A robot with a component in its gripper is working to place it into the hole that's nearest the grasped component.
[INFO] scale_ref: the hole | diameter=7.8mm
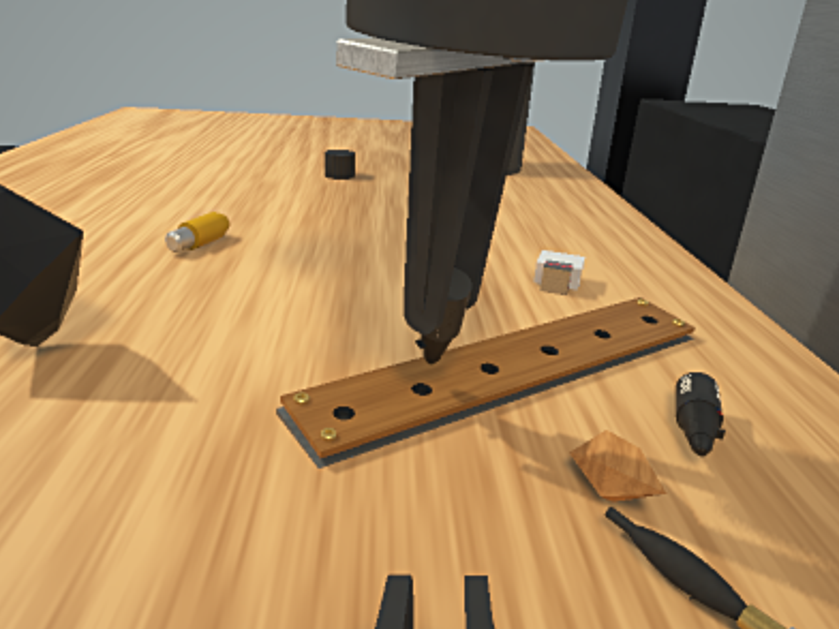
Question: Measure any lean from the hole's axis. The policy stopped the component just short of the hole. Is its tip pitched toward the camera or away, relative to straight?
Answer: Its tip is pitched away from the camera.
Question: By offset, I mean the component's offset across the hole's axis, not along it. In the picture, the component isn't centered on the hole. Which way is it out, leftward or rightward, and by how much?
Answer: Rightward, 1.9 mm
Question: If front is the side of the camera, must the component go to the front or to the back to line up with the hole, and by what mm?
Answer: To the front, 5.5 mm.
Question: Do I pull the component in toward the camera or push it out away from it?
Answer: Pull it in toward the camera, 5.5 mm.
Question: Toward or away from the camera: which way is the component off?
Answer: Away from the camera
